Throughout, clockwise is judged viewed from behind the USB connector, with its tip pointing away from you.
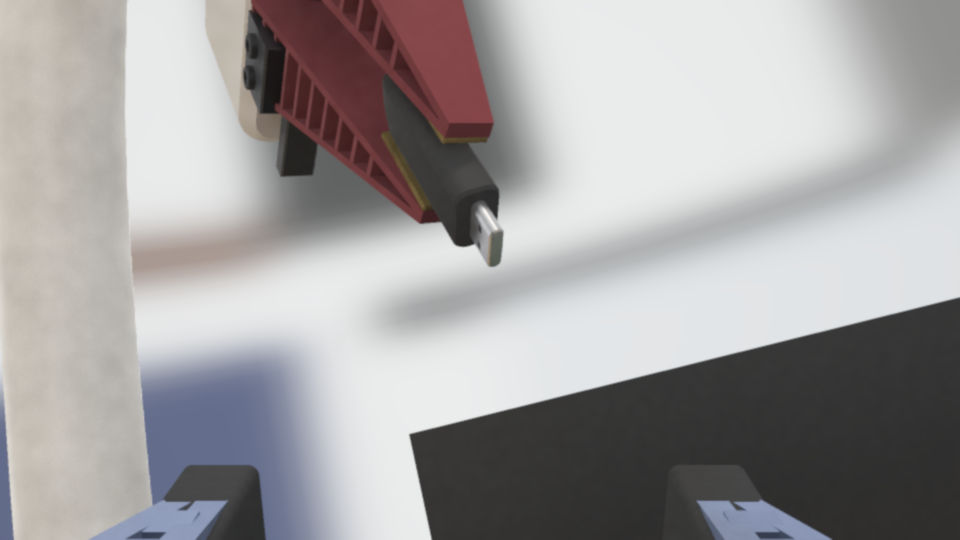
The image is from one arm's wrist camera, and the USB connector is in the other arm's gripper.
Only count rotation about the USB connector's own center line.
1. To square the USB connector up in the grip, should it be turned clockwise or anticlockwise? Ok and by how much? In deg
anticlockwise, 15.1 degrees
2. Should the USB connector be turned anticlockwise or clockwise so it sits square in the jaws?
anticlockwise
